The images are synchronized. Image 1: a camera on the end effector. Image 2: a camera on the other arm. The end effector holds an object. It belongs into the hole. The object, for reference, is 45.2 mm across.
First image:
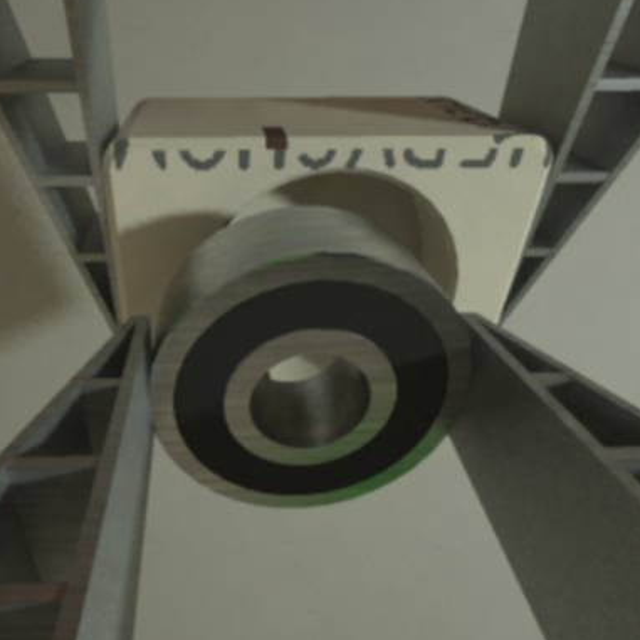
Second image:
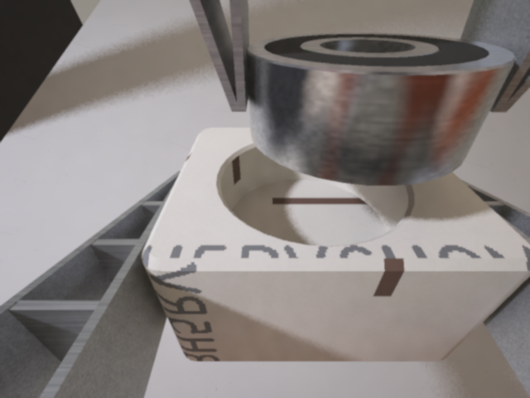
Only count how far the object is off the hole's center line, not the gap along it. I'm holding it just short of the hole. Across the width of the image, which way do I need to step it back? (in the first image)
To the right.
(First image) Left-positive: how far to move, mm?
-7.5 mm
